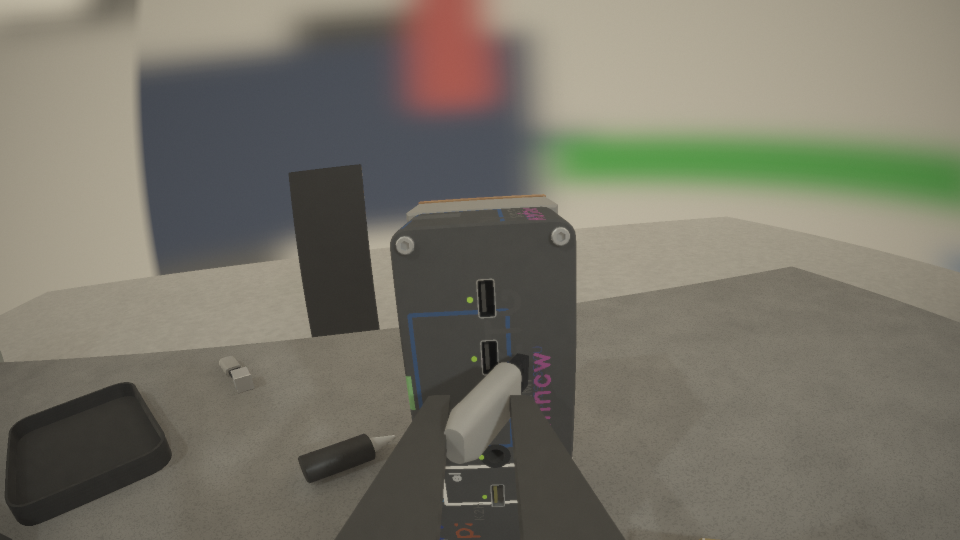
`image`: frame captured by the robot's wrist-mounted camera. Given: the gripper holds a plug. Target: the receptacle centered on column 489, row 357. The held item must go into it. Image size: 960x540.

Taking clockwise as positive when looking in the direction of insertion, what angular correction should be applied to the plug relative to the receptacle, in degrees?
-3.5°
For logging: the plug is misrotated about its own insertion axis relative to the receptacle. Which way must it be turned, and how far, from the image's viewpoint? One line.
counterclockwise 3.5 degrees
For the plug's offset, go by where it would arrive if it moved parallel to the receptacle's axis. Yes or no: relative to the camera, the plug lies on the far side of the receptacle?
Yes
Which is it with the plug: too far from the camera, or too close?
Too far from the camera, 4 mm.
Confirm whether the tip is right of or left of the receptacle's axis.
Right
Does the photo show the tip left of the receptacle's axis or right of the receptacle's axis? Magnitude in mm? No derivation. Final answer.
11 mm right
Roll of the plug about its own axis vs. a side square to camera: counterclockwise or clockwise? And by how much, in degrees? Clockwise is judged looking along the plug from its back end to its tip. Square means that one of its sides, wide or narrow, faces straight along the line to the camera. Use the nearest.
32.8 deg counterclockwise
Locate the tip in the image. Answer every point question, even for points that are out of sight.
[522, 369]
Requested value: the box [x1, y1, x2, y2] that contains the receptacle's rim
[481, 340, 498, 374]
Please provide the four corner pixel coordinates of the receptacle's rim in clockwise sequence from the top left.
[481, 341], [496, 340], [498, 373], [483, 374]
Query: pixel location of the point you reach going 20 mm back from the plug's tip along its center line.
[497, 398]
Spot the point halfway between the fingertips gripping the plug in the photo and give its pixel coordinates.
[480, 400]
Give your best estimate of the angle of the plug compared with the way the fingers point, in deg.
27.5
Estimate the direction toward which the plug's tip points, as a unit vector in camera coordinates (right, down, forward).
[0.46, -0.26, 0.85]
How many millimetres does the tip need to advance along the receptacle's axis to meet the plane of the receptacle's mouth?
3 mm
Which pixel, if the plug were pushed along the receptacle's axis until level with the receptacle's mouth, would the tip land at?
[522, 365]
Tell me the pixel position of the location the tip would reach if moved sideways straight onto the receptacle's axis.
[490, 361]
